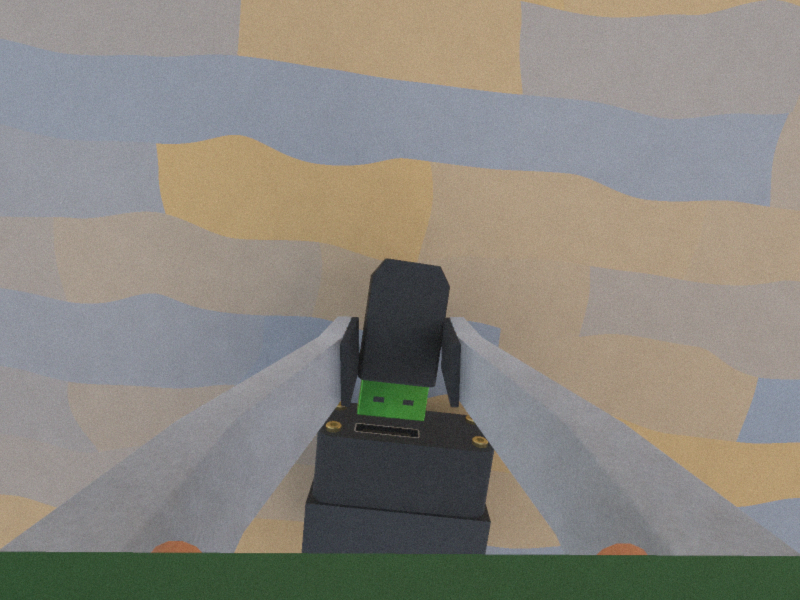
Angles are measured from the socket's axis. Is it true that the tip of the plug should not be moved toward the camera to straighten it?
Yes
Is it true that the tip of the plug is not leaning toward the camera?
No
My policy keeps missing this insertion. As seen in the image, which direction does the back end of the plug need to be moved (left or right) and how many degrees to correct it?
Left, 2 degrees
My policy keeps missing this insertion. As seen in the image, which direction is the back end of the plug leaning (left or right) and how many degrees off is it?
Right, 2 degrees
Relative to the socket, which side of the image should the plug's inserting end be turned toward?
Right
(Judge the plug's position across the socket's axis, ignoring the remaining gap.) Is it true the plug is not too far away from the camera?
Yes
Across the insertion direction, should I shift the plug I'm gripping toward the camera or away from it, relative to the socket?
I should shift it away from the camera.
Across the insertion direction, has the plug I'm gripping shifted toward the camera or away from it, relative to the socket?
It has shifted toward the camera.
